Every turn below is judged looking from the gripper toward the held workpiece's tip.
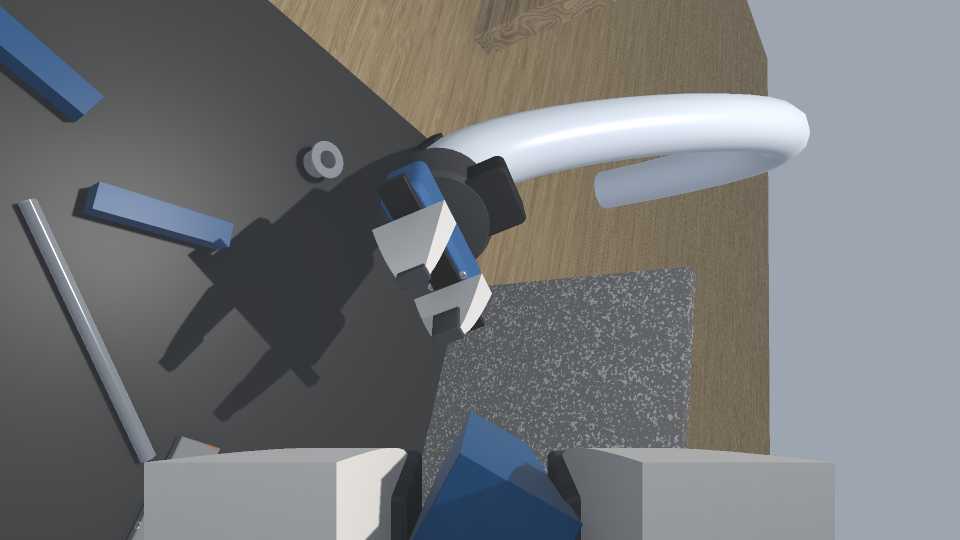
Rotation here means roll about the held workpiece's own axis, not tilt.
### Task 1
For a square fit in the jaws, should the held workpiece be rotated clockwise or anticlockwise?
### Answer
anticlockwise
